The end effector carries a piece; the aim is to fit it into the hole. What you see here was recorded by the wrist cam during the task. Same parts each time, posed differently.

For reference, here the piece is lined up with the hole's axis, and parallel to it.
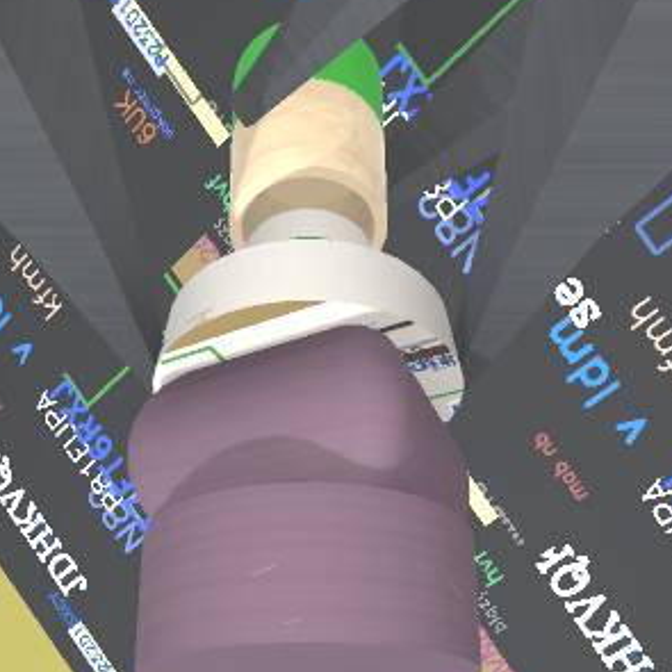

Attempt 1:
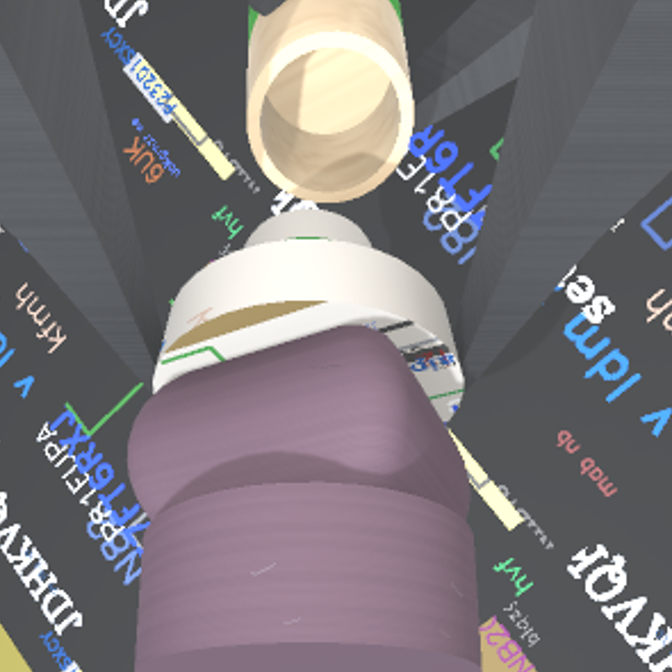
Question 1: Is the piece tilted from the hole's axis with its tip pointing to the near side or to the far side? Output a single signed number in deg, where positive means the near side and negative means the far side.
10
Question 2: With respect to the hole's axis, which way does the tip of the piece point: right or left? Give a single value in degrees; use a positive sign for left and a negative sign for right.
-2
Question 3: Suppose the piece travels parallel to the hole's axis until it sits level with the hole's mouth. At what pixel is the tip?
[306, 199]

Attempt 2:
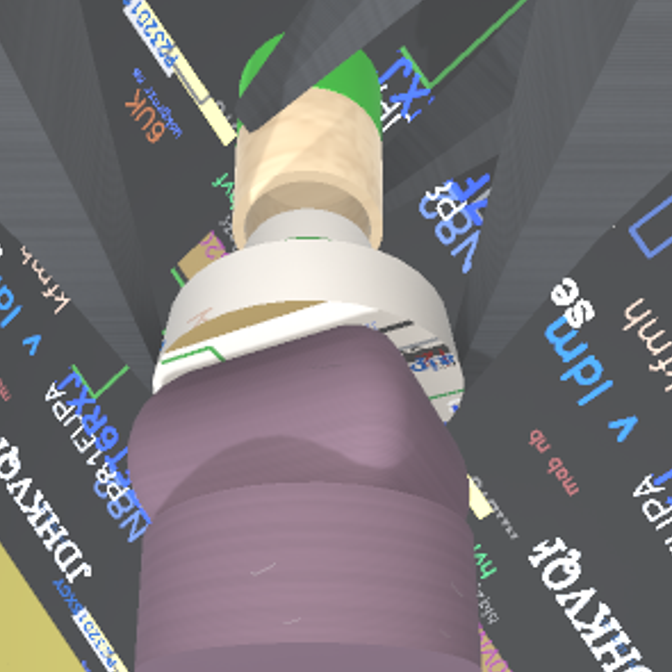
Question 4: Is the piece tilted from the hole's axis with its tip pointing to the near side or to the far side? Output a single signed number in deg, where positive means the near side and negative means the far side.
0
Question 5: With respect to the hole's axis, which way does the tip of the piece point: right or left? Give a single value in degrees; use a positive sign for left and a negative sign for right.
1
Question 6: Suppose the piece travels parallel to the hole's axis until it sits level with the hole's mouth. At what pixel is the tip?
[308, 210]

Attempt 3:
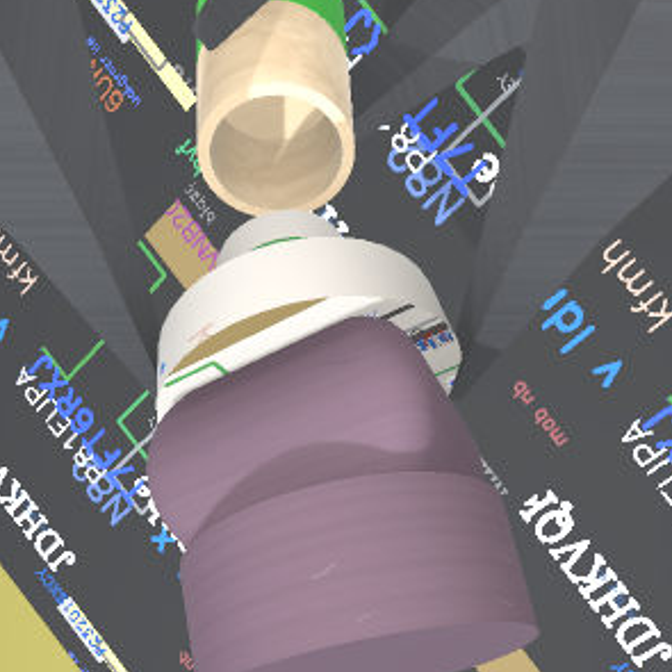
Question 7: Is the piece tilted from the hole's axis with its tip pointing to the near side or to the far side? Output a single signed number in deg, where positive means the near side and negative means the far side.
0
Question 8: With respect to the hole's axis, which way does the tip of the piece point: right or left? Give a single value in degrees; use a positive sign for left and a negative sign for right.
8
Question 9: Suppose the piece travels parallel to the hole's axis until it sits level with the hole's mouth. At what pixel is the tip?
[276, 170]

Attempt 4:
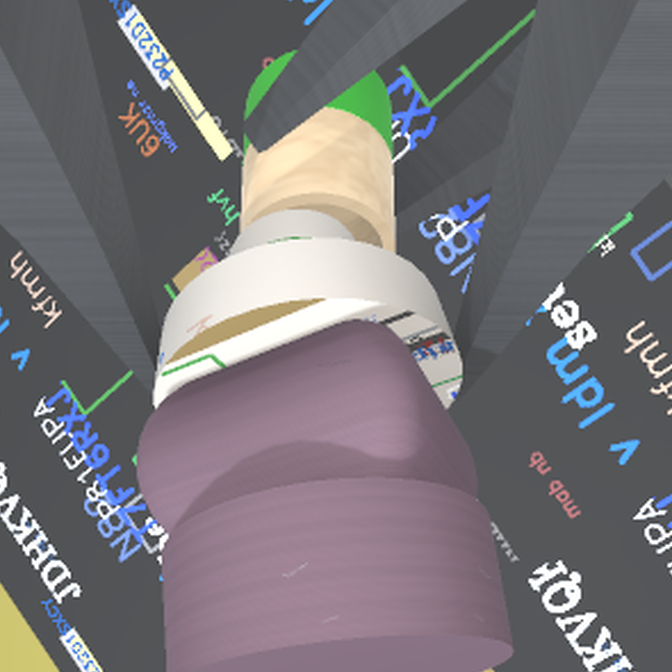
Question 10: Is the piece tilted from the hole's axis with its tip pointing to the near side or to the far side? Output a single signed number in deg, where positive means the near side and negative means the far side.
0
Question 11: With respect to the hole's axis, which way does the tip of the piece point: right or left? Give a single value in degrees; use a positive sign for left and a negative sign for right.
6
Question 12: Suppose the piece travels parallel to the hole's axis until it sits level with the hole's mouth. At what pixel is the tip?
[293, 245]
